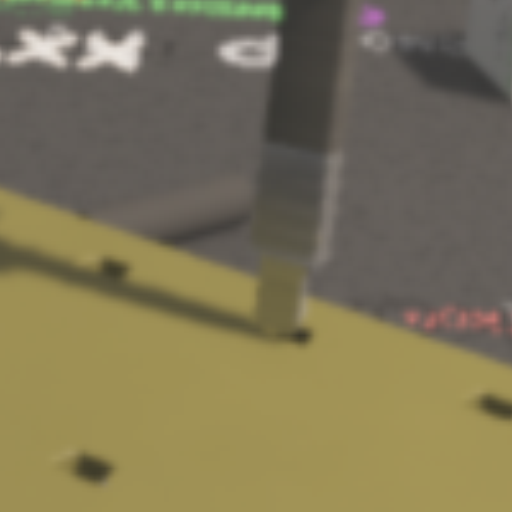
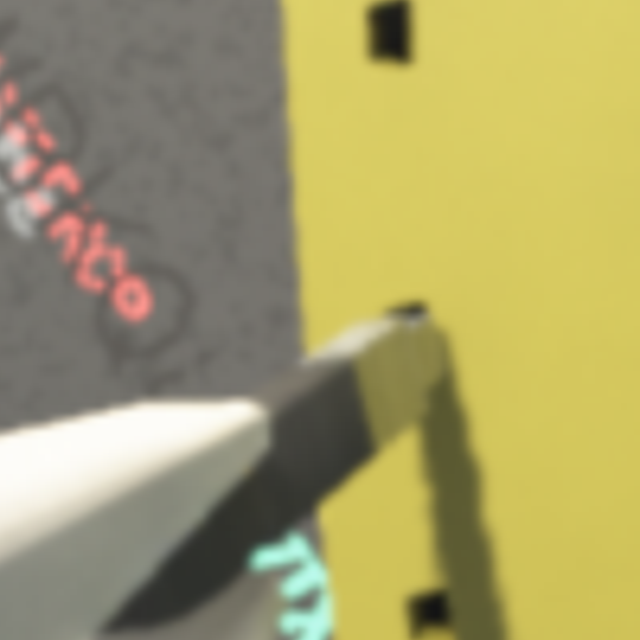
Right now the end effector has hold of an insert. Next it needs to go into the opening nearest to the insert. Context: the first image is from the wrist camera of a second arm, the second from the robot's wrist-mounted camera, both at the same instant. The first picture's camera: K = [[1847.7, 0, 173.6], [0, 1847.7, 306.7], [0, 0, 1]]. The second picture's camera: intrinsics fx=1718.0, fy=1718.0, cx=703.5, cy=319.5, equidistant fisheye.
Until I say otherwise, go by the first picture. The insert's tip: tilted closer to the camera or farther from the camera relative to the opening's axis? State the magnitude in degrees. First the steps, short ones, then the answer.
If it were straight, the insert would be seen about 62° from end-on
It's seen about 68° from end-on
Its back end leans 68 - 62 = 6° farther from the camera, so its tip points closer to the camera
Answer: 6° closer
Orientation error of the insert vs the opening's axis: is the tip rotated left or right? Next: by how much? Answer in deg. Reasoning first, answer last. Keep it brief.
Tip at [279, 328]
30 mm back along its center line: [304, 131]
If it were straight, that would be at [293, 137]
The difference has a component of 10.5 px right
At about 7.16 px/mm, that's 10.5 / 7.16 = 1.5 mm
Its back end leans asin(1.5 / 30) = 3° that way, so its tip points left
Answer: 3° left
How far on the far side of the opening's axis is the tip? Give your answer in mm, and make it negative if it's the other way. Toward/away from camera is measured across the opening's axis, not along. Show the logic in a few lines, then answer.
The first picture: tip at [279, 328], opening at [288, 331]
The second picture: tip at [426, 342], opening at [407, 338]
Let g be the gap along the axis, d the offset away from the first picture's camera, and s the offset to the right in the first picture
s ≈ -1.4 mm
In the first picture it looks 0.3 mm out along the axis: 0.89 g + 0.46 d = 0.3
In the second picture it looks -1.2 mm out along the axis: 0.31 g + 0.93 d - 0.22 s = -1.2
Solving: g = 1.4 mm, d = -2.1 mm
Answer: -2.1
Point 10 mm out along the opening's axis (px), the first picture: [293, 270]
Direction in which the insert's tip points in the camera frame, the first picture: [-0.10, 0.92, 0.37]
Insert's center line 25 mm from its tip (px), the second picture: [347, 402]
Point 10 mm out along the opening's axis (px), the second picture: [387, 359]
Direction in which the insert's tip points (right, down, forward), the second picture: [0.16, -0.22, 0.96]
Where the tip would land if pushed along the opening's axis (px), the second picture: [429, 339]
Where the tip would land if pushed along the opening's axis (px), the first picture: [278, 336]
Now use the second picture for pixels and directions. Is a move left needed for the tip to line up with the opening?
Yes
